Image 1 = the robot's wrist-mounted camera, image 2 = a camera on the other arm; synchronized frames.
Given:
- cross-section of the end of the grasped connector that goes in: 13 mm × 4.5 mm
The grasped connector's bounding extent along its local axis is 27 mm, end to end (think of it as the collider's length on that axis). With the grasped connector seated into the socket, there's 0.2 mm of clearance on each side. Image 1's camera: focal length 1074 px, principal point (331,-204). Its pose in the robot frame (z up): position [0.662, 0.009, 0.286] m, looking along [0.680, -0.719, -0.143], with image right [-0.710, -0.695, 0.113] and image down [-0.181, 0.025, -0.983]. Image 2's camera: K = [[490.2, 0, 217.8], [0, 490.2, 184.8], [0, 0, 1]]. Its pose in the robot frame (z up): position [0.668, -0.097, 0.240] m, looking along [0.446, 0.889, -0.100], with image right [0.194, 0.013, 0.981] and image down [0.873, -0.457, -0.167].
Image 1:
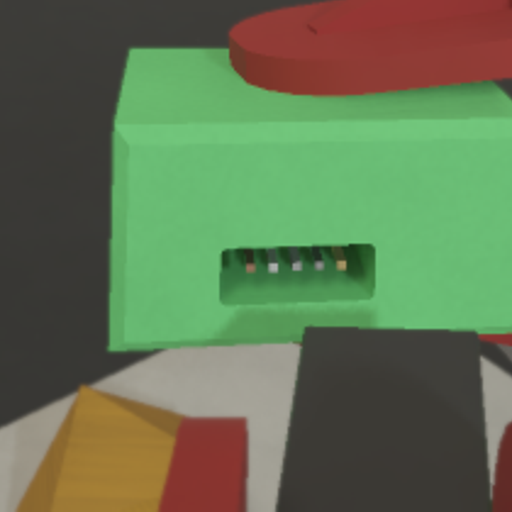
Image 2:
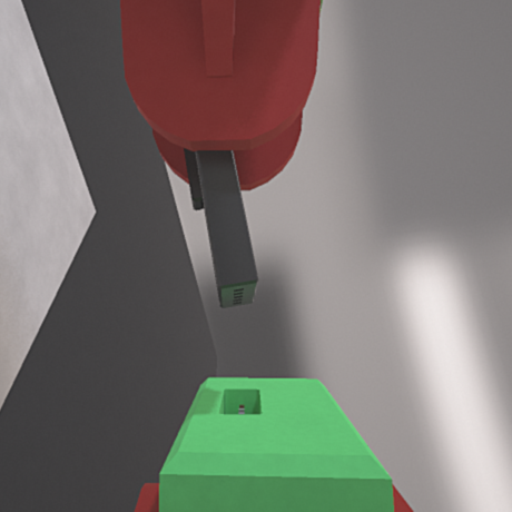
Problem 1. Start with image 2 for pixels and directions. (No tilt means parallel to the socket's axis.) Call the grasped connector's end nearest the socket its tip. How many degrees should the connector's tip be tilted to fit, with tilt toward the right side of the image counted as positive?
-10°
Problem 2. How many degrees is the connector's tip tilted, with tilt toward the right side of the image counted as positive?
10°
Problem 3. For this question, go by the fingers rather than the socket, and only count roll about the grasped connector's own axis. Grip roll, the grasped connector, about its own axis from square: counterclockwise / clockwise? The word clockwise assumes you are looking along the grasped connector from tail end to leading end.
counterclockwise
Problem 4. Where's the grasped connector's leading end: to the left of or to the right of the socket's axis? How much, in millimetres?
left, 0.3 mm
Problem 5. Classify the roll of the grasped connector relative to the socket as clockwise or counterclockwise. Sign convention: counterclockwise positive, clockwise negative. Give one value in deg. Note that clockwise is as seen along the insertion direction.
3
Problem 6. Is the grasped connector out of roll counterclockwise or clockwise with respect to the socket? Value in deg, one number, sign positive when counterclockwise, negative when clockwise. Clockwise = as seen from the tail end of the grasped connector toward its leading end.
3
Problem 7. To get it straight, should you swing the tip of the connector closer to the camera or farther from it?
farther
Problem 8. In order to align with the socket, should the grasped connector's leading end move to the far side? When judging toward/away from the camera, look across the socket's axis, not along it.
yes
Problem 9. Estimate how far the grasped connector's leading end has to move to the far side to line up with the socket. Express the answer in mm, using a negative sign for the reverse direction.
5.6
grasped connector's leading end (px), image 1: (391,352)
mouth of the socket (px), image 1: (298,274)
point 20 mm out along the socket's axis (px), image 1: (328,409)
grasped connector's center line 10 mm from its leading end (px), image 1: (387,457)
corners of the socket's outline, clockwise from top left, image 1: (220,248), (376,243), (374,299), (219,306)
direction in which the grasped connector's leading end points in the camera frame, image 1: [0.08, -0.18, 0.98]
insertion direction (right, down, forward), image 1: [-0.13, -0.02, 0.99]
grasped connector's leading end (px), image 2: (238,296)
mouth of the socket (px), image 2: (241,400)
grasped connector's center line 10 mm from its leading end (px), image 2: (223,219)
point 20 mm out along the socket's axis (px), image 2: (239,241)
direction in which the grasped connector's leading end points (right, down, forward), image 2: [0.16, 0.90, -0.40]
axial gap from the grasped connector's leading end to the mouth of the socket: 12.9 mm
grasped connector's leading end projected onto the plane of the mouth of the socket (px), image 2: (239,412)
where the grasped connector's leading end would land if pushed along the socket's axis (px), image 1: (363,273)
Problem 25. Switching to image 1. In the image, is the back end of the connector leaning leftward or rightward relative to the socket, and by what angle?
Leftward, 14°
